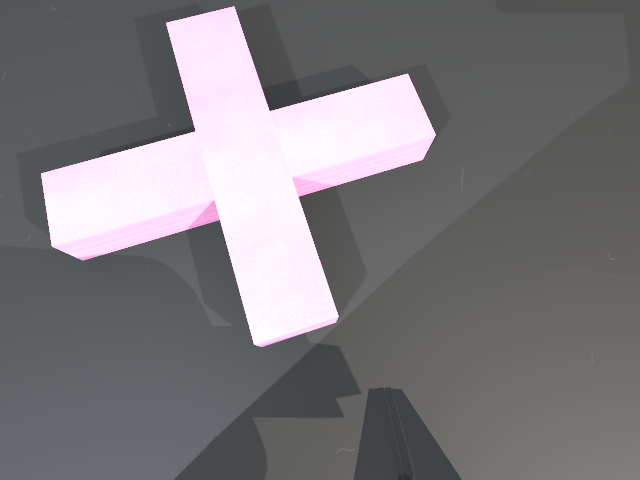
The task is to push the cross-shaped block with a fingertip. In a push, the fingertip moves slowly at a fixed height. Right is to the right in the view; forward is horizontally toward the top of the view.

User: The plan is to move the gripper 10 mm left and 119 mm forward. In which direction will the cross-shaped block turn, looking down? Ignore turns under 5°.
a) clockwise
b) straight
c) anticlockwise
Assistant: c
